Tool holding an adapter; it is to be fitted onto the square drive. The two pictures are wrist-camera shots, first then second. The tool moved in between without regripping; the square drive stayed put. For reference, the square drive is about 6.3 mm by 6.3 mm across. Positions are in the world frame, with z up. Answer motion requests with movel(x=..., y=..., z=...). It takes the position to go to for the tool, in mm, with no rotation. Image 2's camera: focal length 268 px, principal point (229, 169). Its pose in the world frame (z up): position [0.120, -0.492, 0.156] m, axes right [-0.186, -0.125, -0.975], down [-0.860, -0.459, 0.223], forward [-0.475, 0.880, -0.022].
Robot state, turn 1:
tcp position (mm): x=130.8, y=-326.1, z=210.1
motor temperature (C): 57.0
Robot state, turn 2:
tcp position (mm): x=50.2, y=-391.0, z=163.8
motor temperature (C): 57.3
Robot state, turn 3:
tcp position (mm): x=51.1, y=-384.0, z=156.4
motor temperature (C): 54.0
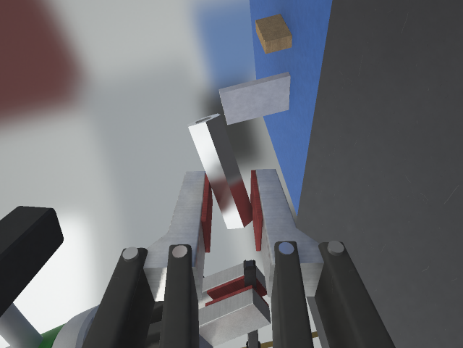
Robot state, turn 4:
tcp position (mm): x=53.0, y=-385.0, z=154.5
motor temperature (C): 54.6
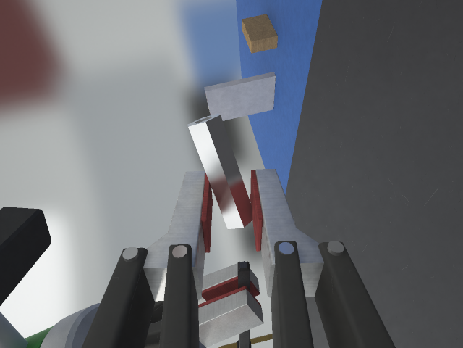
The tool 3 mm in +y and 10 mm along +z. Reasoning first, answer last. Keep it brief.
Now at x=53.0, y=-385.0, z=154.5
Move by x=0.0, y=3.0, z=10.0
x: 53.0 + 0.0 = 53.0
y: -385.0 + 3.0 = -382.0
z: 154.5 + 10.0 = 164.5
Final answer: movel(x=53.0, y=-382.0, z=164.5)
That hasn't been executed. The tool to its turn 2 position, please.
movel(x=50.2, y=-391.0, z=163.8)
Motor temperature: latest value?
54.6 C
